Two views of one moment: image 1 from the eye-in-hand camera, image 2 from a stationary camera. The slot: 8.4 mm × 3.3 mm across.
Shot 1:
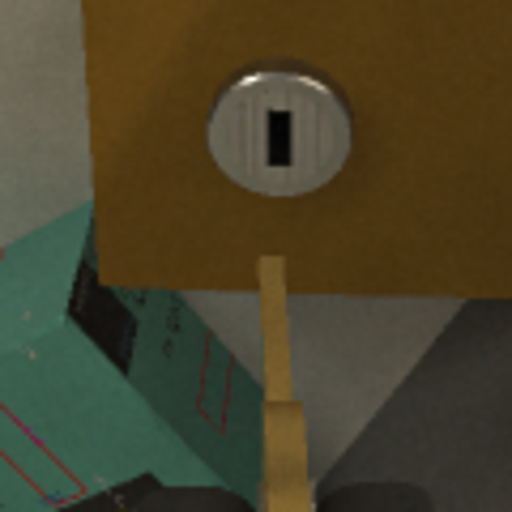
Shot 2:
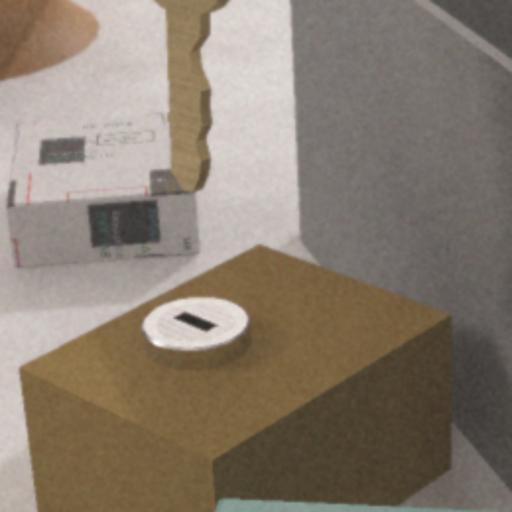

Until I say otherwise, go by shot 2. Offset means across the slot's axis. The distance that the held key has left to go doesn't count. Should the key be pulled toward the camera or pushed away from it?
pushed
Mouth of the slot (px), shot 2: (195, 321)
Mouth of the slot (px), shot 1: (279, 138)
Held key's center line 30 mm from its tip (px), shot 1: (280, 443)
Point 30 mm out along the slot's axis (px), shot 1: (265, 282)
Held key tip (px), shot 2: (193, 189)

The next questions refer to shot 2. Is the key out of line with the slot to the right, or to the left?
right

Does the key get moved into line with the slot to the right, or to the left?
left
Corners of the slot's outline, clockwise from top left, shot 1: (266, 109), (292, 110), (291, 166), (266, 165)
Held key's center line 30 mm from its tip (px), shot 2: (187, 11)
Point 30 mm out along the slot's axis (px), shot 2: (183, 162)
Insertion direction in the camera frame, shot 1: [0.09, -0.38, 0.92]
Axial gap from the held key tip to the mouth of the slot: 25.4 mm
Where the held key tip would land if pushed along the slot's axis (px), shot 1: (281, 148)
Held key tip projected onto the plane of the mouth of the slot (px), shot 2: (203, 324)

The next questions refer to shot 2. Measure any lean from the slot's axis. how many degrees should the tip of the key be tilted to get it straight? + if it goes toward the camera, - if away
-4.8°
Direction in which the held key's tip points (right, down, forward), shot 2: [0.01, 0.92, 0.40]
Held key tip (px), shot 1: (270, 268)
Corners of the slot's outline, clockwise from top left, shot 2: (171, 318), (185, 311), (219, 325), (206, 332)

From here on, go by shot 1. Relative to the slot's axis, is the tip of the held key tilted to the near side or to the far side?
Far side

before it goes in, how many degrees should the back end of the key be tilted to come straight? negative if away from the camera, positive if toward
-2.2°
